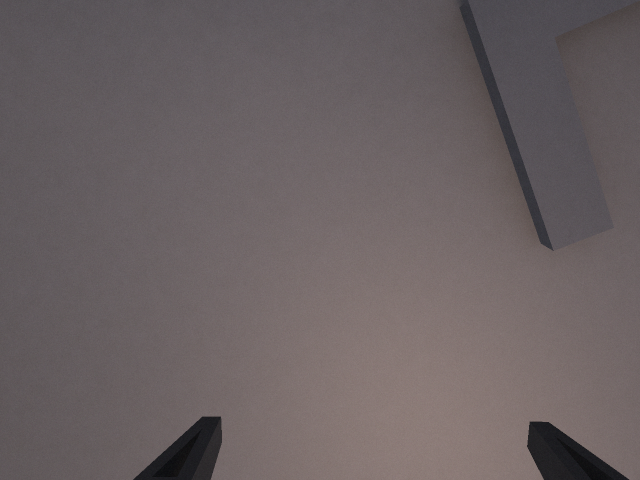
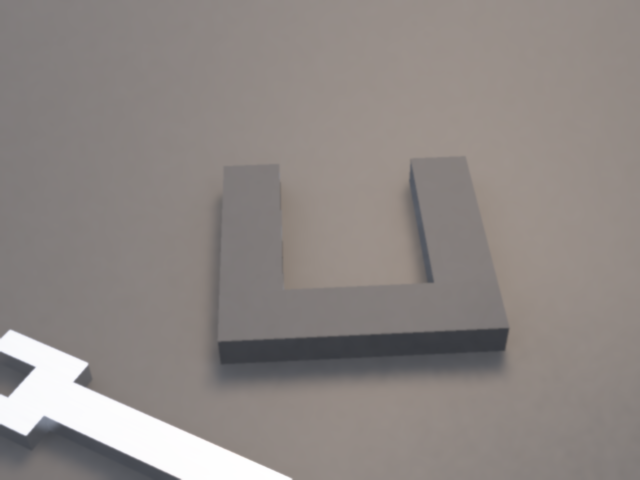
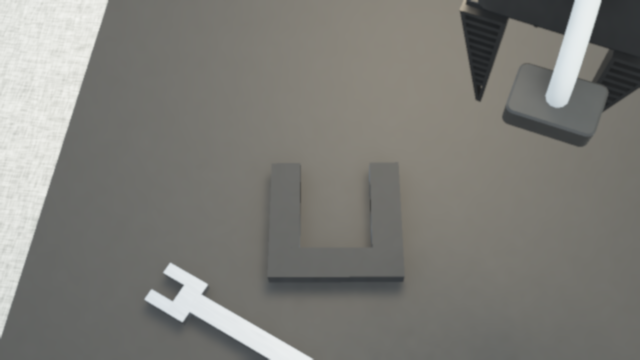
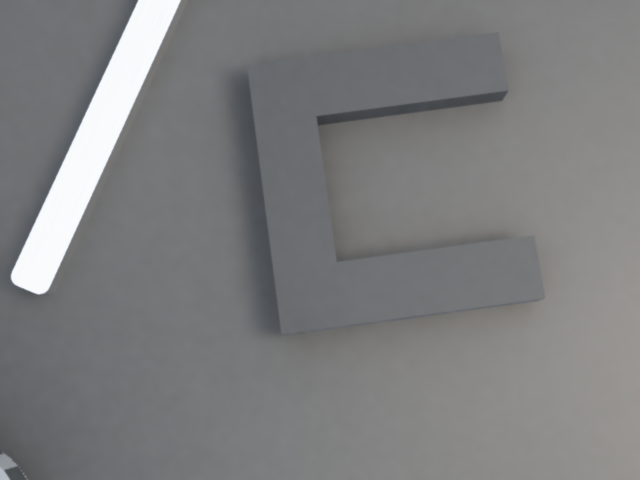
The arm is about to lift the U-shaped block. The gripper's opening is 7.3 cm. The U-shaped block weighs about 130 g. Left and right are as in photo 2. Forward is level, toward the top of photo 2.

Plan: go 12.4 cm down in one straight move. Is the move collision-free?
Yes
